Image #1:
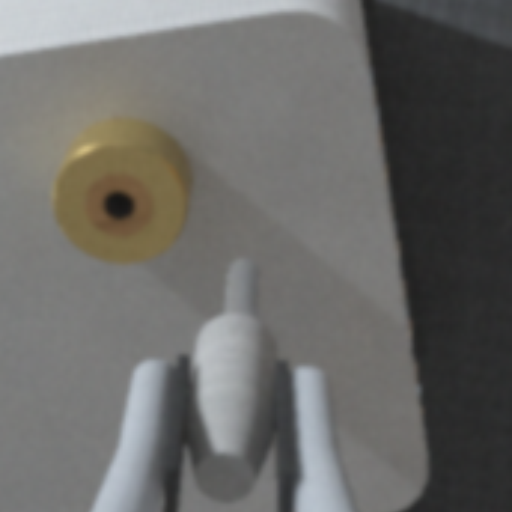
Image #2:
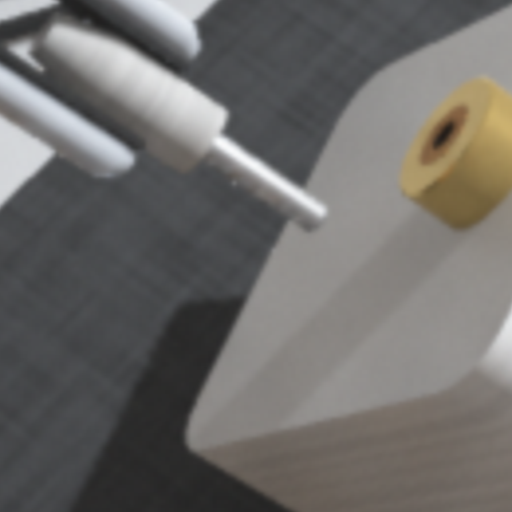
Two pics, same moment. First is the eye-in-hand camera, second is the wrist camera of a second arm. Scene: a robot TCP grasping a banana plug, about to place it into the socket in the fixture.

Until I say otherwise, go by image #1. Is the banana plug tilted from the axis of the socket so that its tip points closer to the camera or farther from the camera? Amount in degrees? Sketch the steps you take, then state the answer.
Tip at [244, 270]
30 mm back along its center line: [231, 411]
If it were straight, that would be at [232, 409]
The difference has a component of 2.2 px farther from the camera
At about 7.8 px/mm, that's 2.2 / 7.8 = 0.3 mm
Its rear end leans asin(0.3 / 30) = 1° that way, so its tip points closer to the camera
Answer: Closer, 1°
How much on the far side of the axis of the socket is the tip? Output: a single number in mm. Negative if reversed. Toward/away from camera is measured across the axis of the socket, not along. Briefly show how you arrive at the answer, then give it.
Image #1: tip at [244, 270], socket at [119, 205]
Image #2: tip at [319, 221], socket at [444, 135]
Let g be the gap along the axis, d the offset away from image #1's camera, and s the offset to the right in image #1
s ≈ 17.7 mm
In image #1 it looks 3.4 mm out along the axis: 0.47 g + 0.88 d - 0.1 s = 3.4
In image #2 it looks 6.2 mm out along the axis: 0.94 g + 0.34 d - 0.05 s = 6.2
Solving: g = 6.7 mm, d = 2.3 mm
Answer: 2.3
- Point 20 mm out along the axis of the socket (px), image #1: [96, 281]
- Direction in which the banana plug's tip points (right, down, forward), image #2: [0.73, 0.55, 0.41]
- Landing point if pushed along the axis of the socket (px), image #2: [362, 250]
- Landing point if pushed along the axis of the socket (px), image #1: [246, 244]
